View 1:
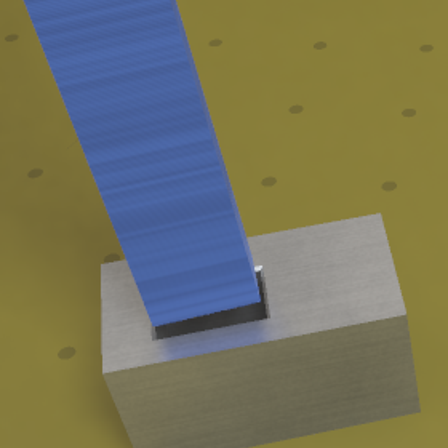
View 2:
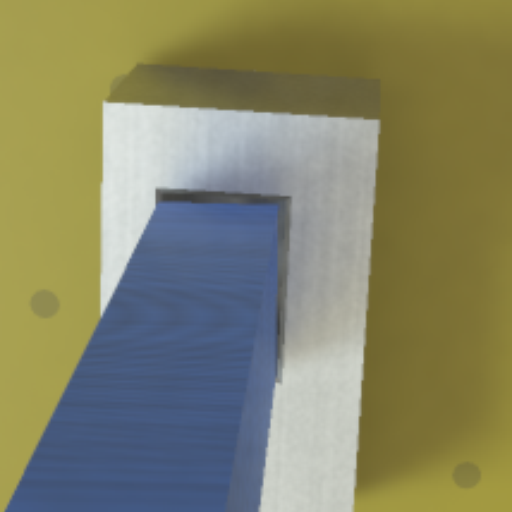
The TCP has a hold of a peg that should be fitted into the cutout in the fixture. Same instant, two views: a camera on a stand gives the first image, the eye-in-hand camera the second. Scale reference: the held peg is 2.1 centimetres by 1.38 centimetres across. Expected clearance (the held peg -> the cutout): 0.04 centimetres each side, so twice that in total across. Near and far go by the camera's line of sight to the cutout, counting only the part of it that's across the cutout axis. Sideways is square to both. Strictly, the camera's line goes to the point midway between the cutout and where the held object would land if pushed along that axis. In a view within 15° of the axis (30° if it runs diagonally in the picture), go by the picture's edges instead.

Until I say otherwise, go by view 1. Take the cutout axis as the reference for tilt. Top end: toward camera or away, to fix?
toward

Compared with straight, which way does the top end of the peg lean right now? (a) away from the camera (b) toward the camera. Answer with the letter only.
a

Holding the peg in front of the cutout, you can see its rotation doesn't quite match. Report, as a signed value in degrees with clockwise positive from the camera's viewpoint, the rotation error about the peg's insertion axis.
-2 degrees

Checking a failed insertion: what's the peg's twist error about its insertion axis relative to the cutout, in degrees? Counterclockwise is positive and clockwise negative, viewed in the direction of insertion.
2°

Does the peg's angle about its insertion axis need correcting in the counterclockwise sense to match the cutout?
No.
